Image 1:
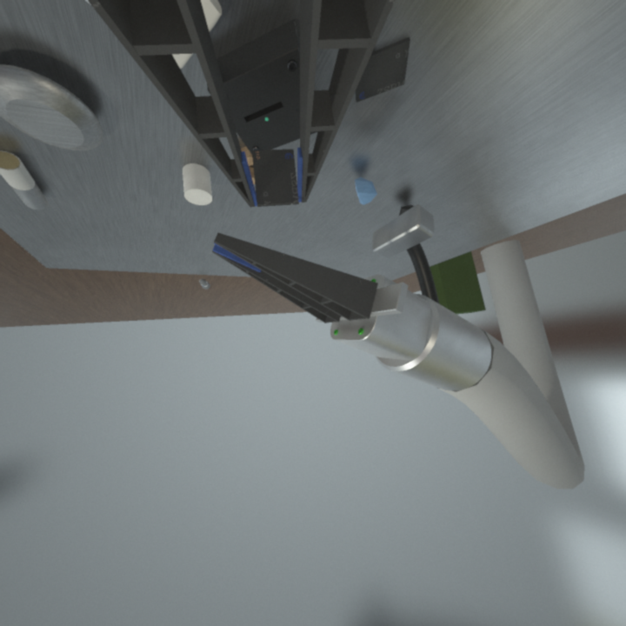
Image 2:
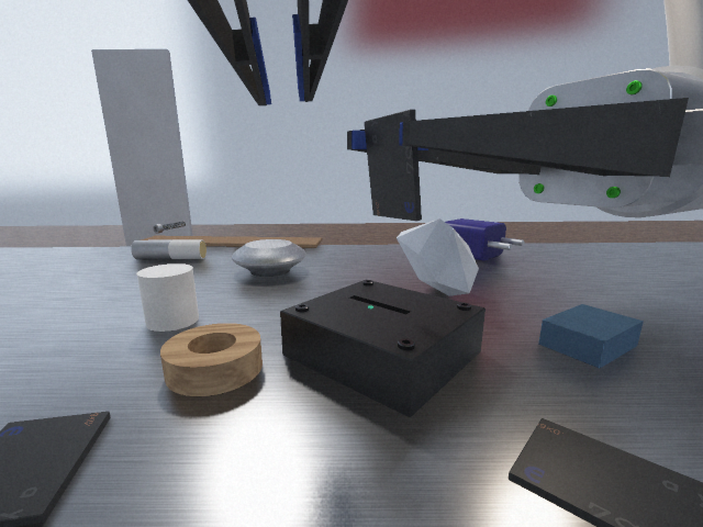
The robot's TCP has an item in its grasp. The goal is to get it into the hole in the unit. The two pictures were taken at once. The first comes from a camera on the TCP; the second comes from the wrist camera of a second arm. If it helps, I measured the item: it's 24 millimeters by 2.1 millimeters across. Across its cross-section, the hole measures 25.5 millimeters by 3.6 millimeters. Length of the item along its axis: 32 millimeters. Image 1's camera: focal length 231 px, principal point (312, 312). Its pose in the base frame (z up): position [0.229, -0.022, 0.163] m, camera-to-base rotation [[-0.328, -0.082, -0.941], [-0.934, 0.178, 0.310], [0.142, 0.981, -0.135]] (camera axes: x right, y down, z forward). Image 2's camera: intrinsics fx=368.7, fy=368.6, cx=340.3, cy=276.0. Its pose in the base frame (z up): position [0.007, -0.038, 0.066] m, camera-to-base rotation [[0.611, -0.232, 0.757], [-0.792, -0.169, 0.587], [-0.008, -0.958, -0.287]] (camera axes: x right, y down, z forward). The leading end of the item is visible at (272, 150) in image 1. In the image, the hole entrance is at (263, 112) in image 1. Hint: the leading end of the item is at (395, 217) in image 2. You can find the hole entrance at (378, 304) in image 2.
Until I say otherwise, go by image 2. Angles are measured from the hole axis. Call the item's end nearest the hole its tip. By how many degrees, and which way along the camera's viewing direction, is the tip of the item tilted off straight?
2° away from the camera
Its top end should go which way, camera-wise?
Away from the camera.
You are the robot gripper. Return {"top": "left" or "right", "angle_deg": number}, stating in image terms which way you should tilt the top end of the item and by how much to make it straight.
{"top": "right", "angle_deg": 6}
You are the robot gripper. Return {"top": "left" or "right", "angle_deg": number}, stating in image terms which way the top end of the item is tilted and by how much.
{"top": "left", "angle_deg": 6}
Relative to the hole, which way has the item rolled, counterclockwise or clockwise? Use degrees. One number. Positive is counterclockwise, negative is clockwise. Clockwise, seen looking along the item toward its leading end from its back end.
-19
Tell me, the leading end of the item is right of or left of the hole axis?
Right
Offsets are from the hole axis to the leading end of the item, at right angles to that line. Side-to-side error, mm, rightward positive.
5.1 mm
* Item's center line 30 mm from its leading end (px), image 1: (277, 201)
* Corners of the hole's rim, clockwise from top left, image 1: (243, 117), (281, 101), (283, 106), (246, 122)
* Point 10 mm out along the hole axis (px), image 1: (265, 126)
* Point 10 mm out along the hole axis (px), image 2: (378, 277)
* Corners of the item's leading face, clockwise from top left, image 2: (373, 215), (377, 214), (421, 220), (416, 221)
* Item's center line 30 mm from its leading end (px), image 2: (388, 122)
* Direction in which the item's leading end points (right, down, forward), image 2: [0.13, 0.94, 0.31]
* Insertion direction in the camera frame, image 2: [0.01, 0.96, 0.29]
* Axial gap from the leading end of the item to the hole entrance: 0.0313 m
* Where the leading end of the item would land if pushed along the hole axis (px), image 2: (392, 304)
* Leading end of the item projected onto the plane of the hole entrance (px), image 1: (266, 104)
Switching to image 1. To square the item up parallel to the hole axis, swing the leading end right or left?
Left
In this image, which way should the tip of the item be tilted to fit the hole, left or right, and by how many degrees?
Left, 2 degrees
